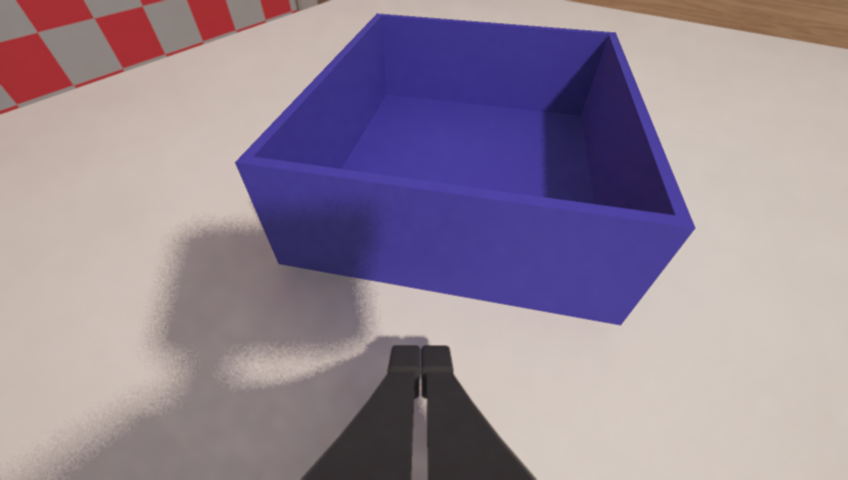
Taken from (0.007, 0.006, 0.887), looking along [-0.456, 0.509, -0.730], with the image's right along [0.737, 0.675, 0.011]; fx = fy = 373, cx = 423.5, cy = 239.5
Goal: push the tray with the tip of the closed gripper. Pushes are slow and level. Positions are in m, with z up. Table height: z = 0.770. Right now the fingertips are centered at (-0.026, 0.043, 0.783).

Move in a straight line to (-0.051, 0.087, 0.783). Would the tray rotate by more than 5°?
No

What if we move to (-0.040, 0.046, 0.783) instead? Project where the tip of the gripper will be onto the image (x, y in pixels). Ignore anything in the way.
(395, 322)

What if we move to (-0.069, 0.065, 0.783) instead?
(377, 246)
